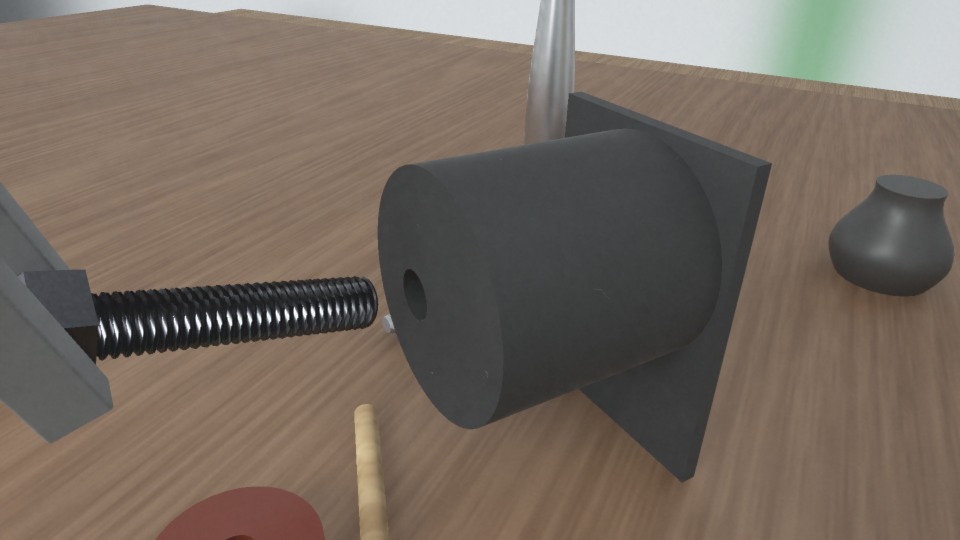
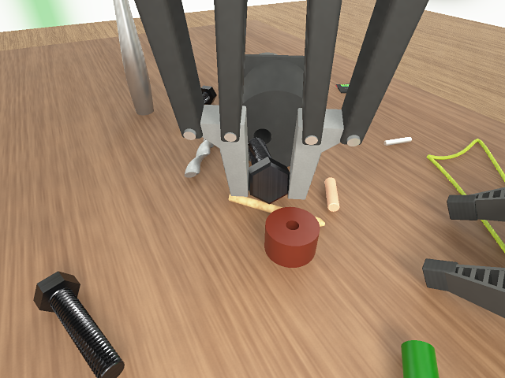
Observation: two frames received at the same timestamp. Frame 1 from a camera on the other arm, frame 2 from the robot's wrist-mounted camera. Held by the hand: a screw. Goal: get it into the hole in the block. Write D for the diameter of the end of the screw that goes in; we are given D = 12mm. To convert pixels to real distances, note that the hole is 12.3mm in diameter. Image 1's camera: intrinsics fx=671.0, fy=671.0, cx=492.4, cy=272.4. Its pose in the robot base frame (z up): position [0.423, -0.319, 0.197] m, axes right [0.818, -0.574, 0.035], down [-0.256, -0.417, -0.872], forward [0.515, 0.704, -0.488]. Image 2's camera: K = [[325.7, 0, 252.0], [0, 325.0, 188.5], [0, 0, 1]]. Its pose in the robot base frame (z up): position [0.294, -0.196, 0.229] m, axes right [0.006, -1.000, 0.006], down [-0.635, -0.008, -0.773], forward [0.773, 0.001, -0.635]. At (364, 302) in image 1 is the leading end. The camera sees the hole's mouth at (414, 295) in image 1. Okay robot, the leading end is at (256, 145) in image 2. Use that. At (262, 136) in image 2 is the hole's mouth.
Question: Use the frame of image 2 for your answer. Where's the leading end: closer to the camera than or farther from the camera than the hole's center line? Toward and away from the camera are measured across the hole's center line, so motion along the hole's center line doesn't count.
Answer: farther

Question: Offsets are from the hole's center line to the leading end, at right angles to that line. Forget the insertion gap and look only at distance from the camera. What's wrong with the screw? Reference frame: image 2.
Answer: Too far from the camera.

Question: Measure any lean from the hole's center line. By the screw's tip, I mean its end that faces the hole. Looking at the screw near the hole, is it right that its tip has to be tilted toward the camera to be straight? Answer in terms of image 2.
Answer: Yes
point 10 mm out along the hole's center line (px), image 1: (373, 306)
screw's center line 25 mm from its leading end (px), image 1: (257, 311)
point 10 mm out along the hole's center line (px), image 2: (261, 144)
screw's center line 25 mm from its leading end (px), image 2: (260, 157)
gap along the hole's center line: 10.7 mm
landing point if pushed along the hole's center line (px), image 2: (257, 137)
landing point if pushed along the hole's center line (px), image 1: (407, 290)

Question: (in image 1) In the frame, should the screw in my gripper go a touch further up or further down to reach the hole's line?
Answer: down
